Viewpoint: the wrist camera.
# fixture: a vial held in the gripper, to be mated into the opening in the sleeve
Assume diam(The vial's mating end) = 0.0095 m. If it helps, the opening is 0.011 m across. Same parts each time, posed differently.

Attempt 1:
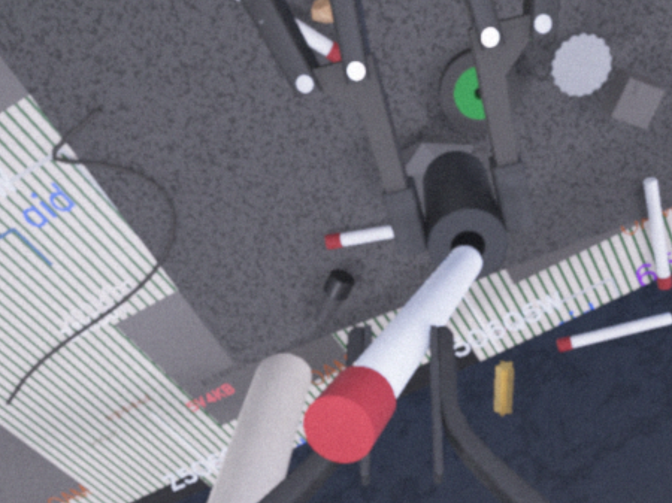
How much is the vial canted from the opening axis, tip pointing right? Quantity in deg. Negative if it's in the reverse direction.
13
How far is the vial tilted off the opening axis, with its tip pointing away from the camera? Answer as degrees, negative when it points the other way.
15
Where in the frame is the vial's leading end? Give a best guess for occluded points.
(465, 261)
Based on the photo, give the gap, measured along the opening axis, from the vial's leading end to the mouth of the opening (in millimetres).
17.6

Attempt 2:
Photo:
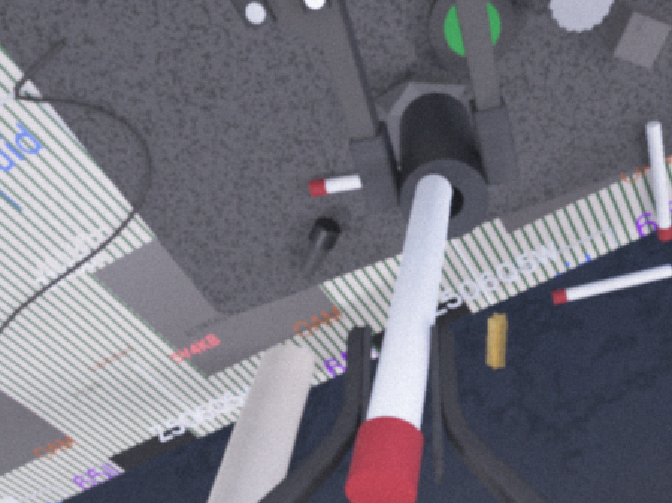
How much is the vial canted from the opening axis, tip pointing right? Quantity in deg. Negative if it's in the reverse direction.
8
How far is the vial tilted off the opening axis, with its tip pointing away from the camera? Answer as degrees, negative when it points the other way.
-2
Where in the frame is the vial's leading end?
(434, 188)
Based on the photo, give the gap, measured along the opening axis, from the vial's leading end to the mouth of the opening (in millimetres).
1.6

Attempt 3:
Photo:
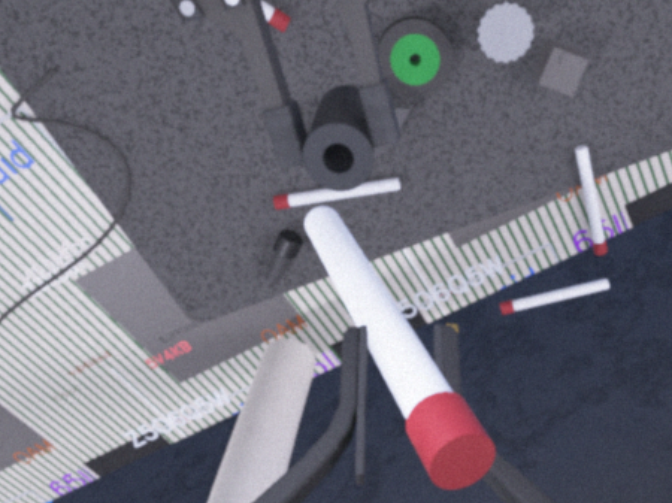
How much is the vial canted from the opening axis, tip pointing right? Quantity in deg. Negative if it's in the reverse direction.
-17
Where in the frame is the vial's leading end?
(321, 221)
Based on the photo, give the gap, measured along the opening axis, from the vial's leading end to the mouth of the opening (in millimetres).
65.1

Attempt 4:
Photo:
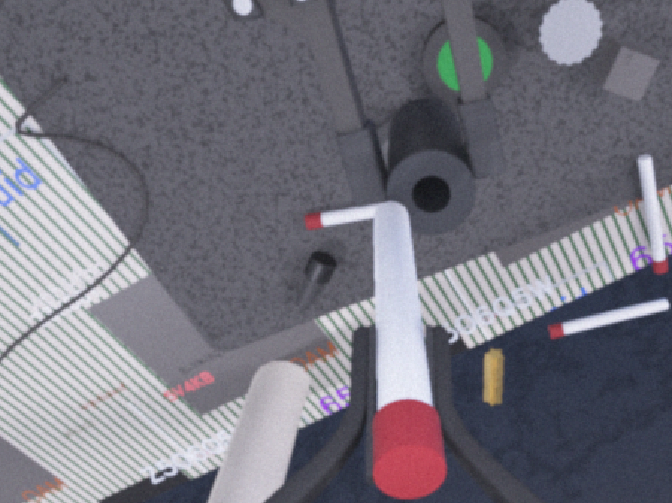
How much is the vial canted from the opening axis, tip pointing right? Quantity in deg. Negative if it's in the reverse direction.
-2
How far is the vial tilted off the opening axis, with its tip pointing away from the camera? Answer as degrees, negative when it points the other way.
0
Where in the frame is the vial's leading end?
(390, 216)
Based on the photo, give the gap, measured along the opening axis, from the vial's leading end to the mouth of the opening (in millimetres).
1.9

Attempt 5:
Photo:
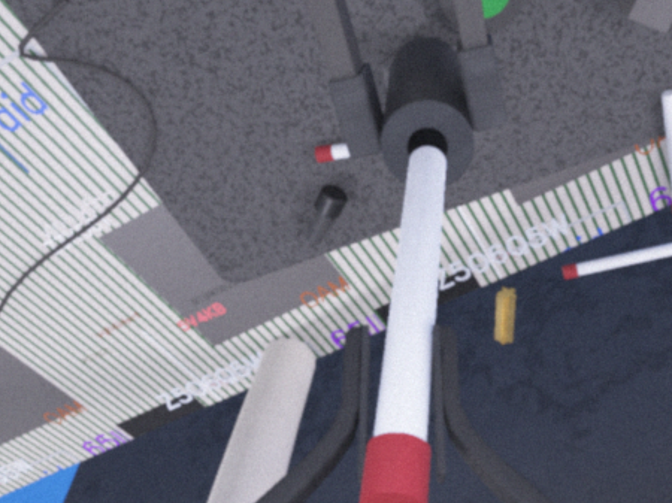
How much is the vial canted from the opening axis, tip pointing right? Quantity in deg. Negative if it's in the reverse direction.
3
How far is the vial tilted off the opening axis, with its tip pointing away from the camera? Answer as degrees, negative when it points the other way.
-9
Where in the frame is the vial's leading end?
(427, 160)
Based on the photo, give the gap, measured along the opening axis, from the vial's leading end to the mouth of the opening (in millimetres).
3.2

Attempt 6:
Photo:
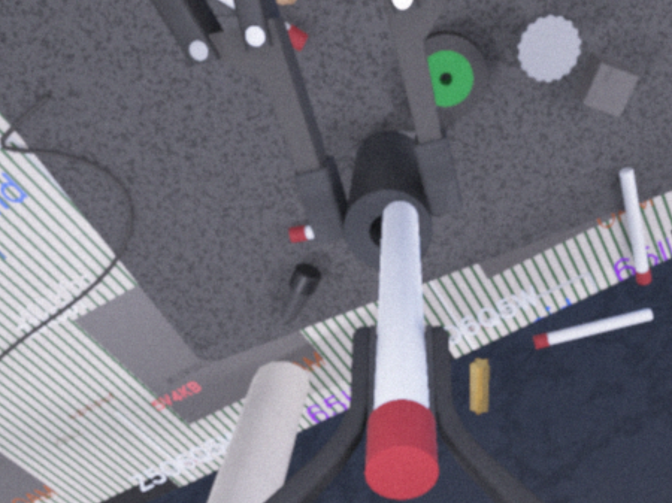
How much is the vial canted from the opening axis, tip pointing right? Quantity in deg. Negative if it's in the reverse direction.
0
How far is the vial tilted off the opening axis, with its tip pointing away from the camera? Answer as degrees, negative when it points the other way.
0
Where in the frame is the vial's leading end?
(400, 216)
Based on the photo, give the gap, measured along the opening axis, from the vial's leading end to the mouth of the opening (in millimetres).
0.8

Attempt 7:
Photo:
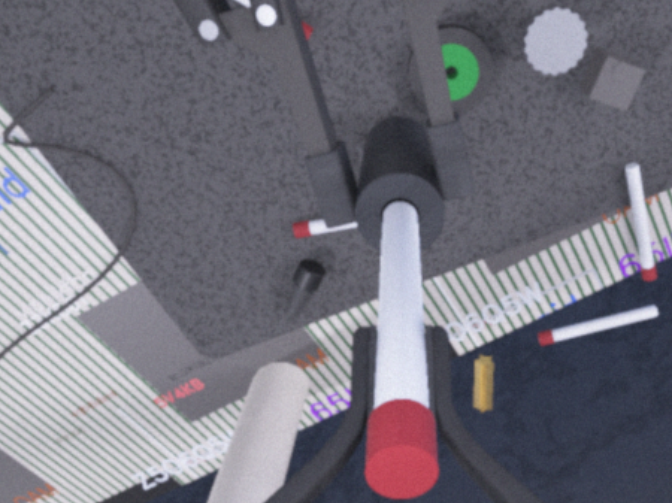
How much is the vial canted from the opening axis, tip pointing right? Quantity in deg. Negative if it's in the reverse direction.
0
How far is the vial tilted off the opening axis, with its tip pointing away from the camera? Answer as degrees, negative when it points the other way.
0
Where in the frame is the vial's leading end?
(400, 216)
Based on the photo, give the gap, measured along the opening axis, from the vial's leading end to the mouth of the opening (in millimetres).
0.2

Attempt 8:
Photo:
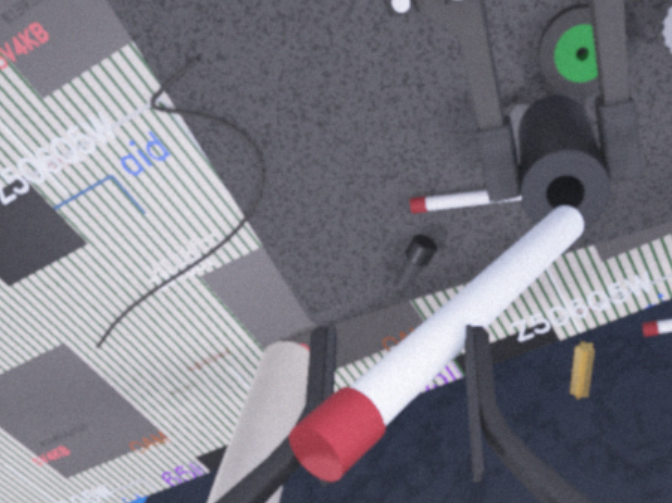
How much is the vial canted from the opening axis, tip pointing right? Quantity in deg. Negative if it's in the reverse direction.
28
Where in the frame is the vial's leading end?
(568, 221)
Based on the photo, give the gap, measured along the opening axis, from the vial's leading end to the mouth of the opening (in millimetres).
13.4
